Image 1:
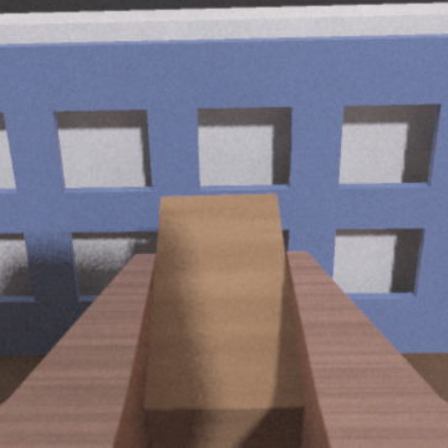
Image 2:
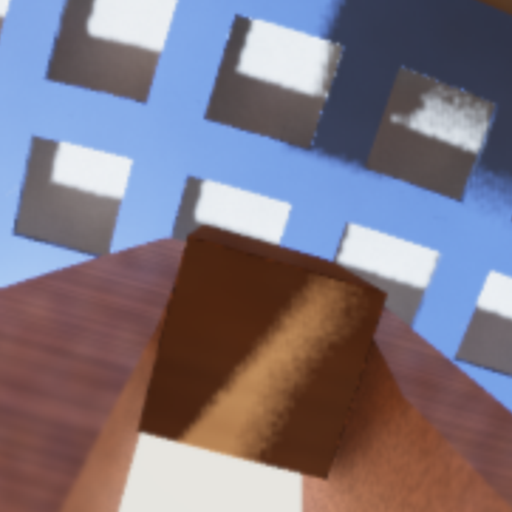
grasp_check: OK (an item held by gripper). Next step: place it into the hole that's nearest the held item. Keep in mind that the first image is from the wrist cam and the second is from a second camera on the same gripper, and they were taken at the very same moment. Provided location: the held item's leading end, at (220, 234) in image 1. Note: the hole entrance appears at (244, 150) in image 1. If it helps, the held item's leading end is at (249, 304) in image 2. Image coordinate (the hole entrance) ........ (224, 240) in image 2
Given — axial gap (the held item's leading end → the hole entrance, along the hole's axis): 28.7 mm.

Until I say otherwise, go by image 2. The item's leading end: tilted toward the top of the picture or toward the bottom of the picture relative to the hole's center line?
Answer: Down

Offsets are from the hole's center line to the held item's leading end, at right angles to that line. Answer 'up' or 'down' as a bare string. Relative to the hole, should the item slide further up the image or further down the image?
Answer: up

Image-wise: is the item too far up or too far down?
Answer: Too far down

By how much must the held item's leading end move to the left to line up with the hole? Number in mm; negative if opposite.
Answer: +4.9

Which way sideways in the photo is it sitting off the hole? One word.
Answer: right

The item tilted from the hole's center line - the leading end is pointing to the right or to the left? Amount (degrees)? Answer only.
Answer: Left, 3°

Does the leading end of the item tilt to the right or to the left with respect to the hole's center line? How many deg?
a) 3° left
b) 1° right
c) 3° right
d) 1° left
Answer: a

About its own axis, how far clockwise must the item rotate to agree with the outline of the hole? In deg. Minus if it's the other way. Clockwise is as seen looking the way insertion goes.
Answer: 0
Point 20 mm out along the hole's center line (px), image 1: (249, 204)
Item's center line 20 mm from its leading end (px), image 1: (222, 346)
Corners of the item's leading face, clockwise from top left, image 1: (160, 195), (276, 192), (273, 270), (168, 272)
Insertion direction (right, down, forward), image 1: [0.03, -0.40, 0.92]
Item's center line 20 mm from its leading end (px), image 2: (254, 333)
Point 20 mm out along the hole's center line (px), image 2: (217, 275)
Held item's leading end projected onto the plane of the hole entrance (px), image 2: (253, 248)
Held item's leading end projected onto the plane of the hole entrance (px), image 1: (219, 150)
